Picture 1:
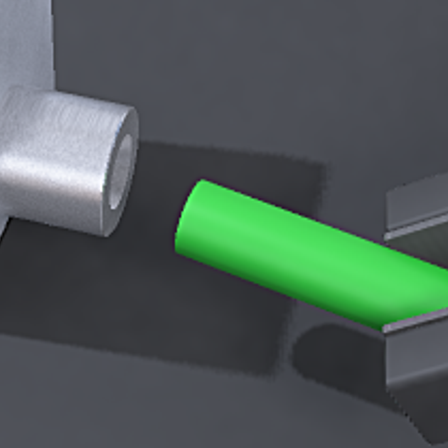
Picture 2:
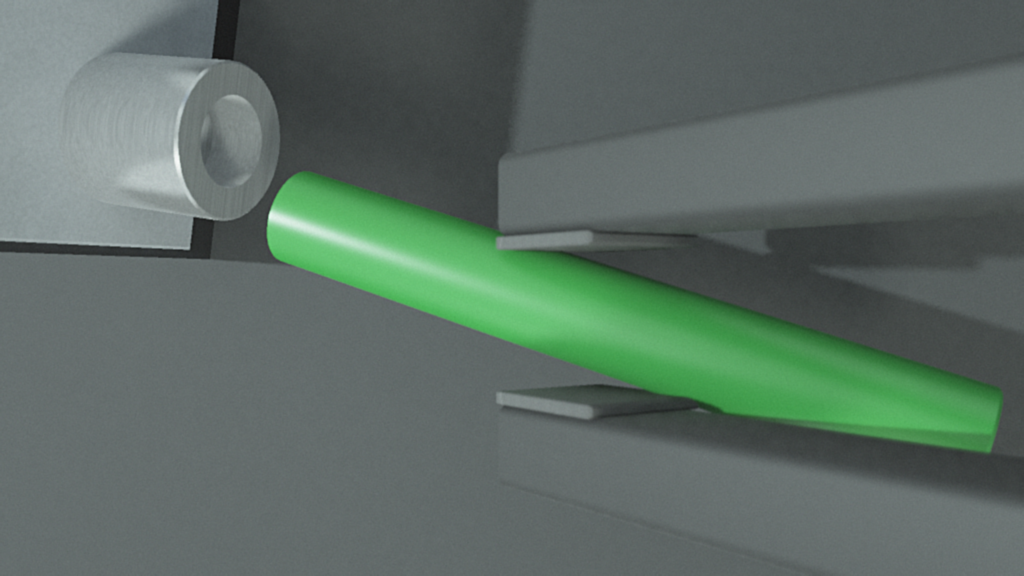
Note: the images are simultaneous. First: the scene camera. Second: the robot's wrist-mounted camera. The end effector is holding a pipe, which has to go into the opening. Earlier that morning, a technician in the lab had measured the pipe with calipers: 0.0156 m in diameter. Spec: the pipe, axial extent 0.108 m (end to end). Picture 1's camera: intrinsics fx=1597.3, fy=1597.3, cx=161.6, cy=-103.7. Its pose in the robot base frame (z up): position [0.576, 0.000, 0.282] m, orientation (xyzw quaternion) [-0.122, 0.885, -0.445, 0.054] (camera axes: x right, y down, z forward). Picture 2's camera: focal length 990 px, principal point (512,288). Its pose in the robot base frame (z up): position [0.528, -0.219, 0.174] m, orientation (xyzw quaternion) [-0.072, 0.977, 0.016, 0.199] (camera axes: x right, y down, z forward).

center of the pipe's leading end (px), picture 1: (190,216)
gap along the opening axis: 18.1 mm
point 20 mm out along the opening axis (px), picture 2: (327,152)
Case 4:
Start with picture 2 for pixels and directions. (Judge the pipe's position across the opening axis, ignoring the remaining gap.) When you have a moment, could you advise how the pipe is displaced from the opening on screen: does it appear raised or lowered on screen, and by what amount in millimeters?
Lowered, 11.2 mm
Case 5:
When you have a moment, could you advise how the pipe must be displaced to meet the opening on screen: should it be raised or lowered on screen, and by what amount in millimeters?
Raised, 11.2 mm
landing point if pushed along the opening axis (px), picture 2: (210,204)
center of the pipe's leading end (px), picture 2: (297,216)
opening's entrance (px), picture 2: (232,142)
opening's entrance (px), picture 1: (121,171)
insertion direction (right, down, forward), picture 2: [-0.91, -0.15, 0.39]
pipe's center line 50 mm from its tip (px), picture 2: (572,308)
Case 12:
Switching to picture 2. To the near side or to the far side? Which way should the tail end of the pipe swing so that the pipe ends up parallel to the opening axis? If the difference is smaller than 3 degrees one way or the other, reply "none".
none
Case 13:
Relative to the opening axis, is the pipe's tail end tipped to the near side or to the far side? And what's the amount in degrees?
far side, 2 degrees
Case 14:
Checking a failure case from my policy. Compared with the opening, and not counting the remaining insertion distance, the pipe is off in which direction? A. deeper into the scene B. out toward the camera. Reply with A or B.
B
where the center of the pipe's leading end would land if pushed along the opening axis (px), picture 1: (105,197)
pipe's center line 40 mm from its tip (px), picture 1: (377,286)
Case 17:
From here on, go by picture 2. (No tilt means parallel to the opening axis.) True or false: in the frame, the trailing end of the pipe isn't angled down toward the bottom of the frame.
False
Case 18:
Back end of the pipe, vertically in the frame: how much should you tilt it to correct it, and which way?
9°, up
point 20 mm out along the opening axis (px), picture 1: (212,190)
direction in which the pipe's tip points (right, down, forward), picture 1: [-0.91, -0.29, 0.30]
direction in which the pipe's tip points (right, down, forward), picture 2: [-0.89, -0.30, 0.34]
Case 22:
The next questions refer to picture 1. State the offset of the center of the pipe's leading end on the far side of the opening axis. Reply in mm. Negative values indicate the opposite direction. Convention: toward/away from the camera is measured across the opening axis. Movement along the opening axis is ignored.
-10.3
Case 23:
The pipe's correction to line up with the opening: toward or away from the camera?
Away
